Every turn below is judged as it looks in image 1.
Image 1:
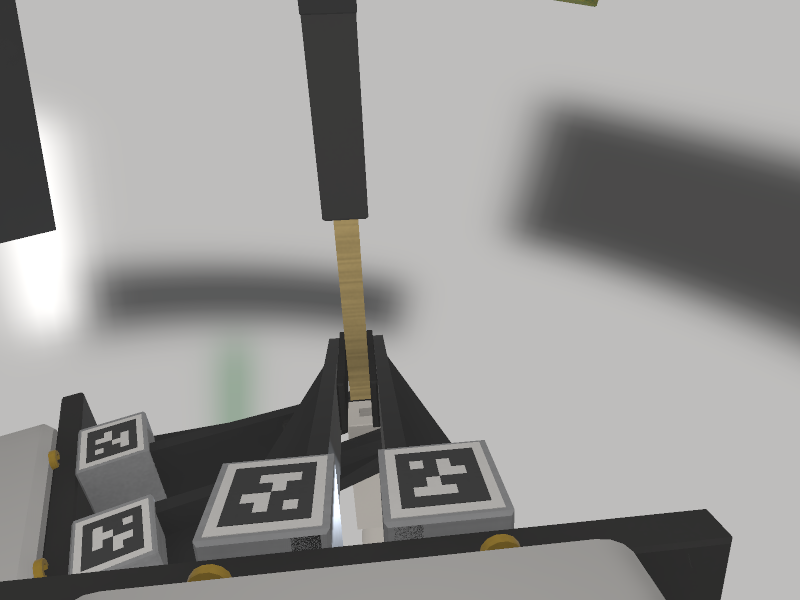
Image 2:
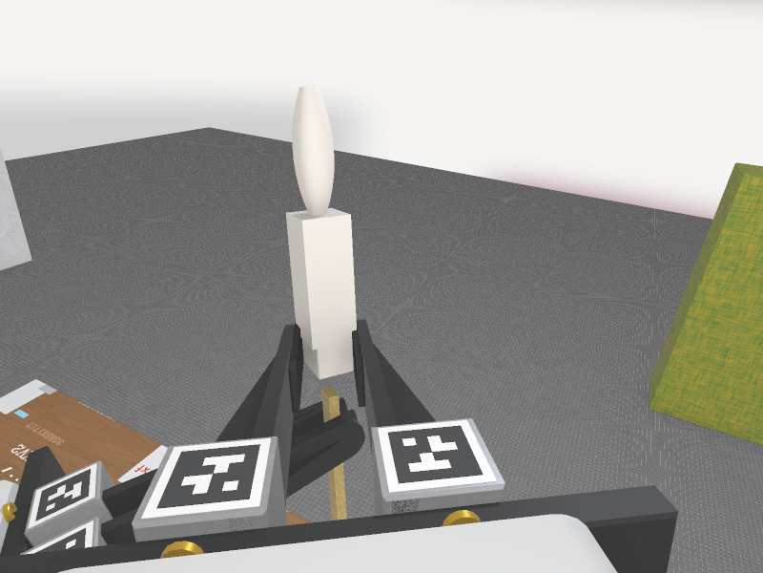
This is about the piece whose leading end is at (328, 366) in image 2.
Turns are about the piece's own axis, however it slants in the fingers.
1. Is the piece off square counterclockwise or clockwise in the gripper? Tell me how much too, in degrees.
clockwise, 21 deg
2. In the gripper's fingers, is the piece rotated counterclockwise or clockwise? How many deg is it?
clockwise, 21 deg
